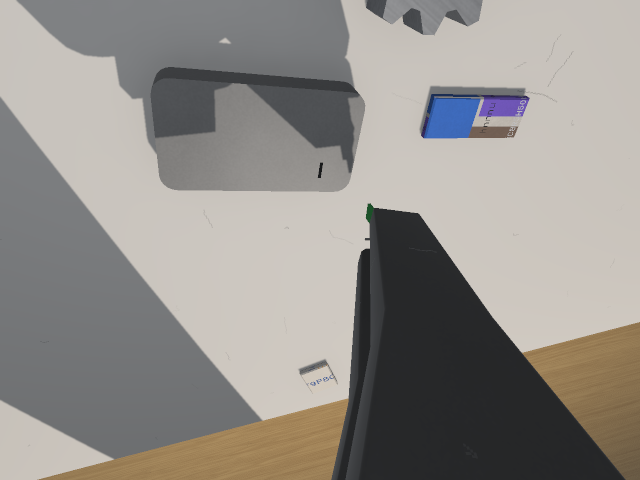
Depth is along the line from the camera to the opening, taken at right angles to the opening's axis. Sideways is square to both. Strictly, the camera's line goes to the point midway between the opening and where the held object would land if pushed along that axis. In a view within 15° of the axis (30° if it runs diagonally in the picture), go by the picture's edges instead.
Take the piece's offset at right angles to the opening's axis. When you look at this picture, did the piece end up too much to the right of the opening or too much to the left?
right
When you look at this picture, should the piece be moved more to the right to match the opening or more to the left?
left
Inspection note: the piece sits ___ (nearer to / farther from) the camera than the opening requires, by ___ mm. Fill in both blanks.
Farther from, 15 mm
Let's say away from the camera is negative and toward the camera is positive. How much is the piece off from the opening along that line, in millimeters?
-15 mm
